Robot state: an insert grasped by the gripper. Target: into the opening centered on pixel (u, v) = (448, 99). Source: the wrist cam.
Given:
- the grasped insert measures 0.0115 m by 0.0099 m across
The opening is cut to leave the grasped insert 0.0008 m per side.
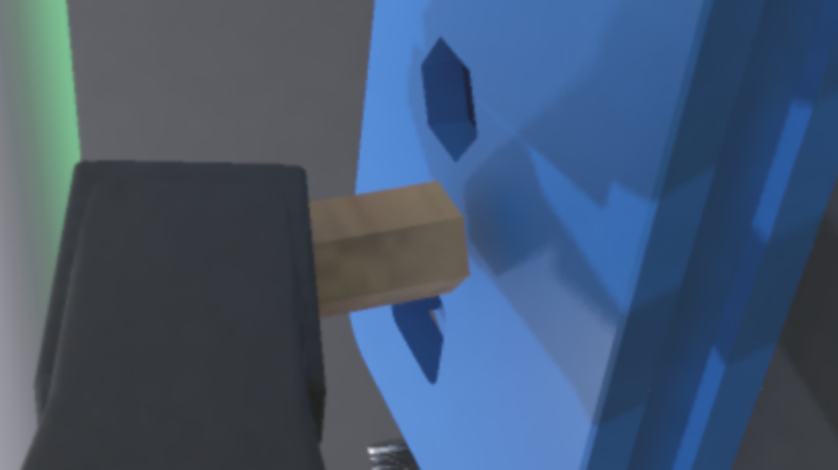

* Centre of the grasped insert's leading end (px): [444, 236]
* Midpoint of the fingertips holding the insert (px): [189, 262]
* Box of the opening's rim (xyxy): [421, 39, 476, 160]
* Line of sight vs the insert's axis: 66°
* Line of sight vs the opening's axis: 65°
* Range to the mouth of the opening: 12.5 cm
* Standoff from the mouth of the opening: 3.4 mm
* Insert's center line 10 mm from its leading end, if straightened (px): [351, 254]
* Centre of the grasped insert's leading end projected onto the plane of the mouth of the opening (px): [475, 230]
